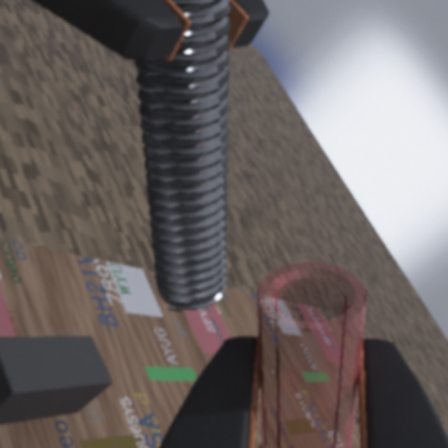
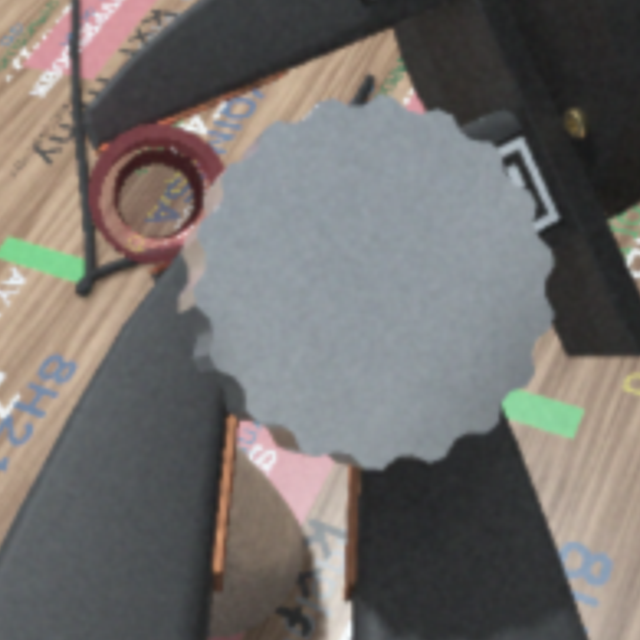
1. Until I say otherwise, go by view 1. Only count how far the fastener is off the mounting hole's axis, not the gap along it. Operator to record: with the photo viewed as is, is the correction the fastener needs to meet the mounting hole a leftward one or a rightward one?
Rightward
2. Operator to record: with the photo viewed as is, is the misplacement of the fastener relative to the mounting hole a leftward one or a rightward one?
Leftward
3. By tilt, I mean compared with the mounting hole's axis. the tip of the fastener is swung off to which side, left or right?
left
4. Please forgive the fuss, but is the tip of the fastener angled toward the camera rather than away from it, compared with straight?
No
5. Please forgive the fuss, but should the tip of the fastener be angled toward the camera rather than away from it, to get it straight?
Yes
